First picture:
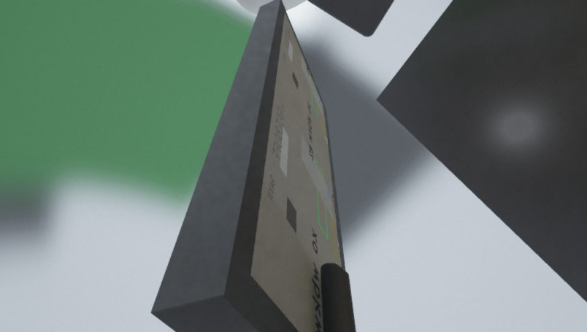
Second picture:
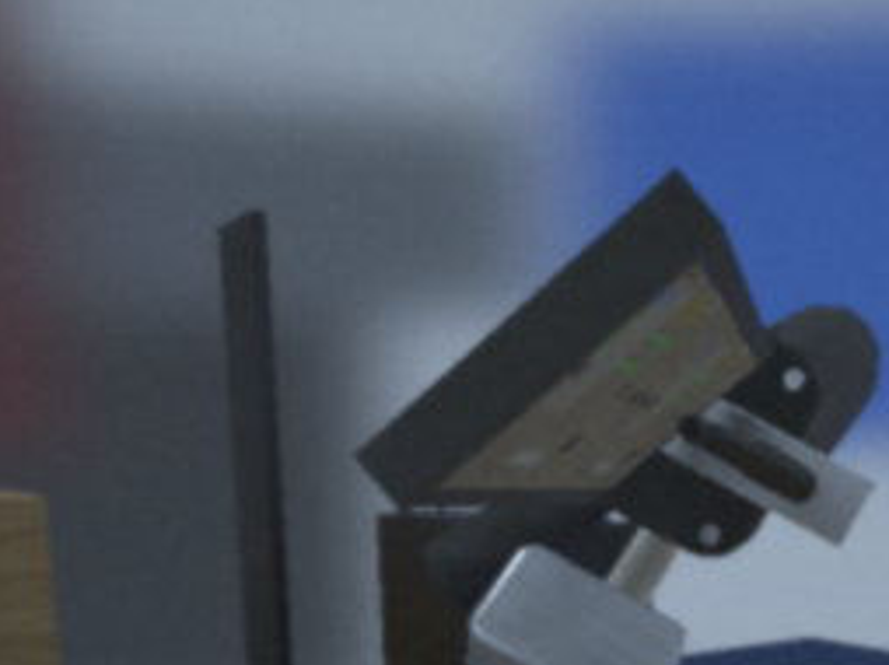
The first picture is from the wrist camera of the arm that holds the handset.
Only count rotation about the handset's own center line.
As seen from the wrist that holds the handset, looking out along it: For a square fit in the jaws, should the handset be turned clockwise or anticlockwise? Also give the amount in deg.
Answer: 22° clockwise

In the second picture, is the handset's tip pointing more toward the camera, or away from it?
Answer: toward

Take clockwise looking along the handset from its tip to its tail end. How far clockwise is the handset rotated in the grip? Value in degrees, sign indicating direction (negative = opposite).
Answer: 22
